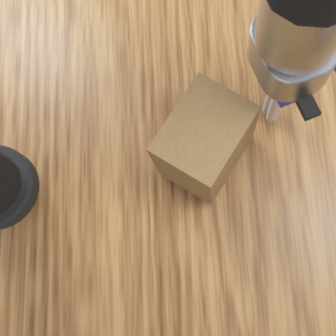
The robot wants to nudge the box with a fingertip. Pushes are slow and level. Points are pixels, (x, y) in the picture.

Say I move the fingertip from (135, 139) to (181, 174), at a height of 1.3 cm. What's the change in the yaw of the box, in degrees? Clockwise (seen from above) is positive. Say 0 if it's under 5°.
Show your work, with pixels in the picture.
In the picture, it goes mostly right.
The center of mass is at (205, 143). Projected to the push's height, it's at (206, 151).
The push's line passes below the center of mass.
Pushing right, below the center of mass, turns it counterclockwise.
Answer: -36
